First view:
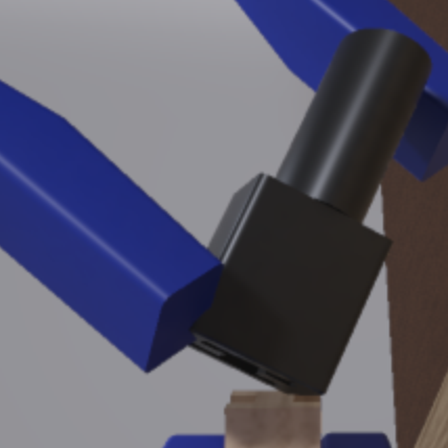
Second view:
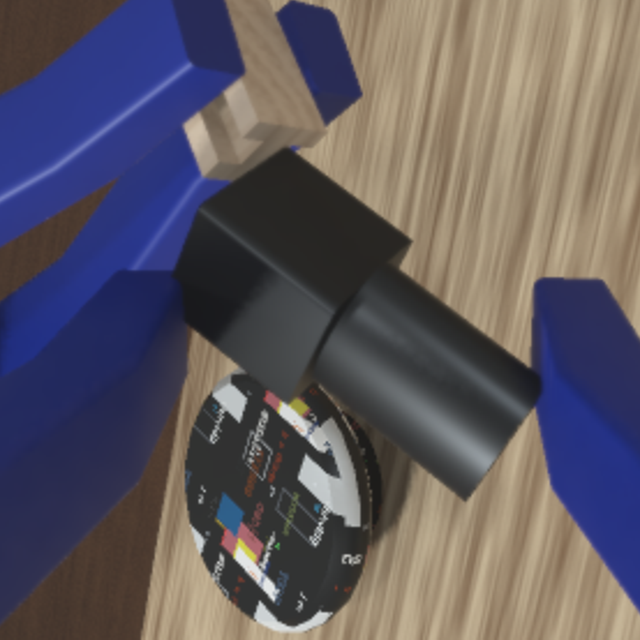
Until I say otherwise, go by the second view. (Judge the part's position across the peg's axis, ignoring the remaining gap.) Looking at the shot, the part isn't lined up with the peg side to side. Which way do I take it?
Right
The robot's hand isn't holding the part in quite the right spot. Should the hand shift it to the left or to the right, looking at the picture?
It should shift it to the right.
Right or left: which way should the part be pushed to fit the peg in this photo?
It should be pushed to the right.
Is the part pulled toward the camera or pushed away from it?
pushed
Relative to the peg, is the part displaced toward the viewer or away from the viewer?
Away from the viewer
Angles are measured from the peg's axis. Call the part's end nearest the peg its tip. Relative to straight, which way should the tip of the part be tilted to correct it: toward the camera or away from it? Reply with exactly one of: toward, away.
away
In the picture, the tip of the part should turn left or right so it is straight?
right
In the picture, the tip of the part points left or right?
left
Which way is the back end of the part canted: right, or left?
It's canted right.
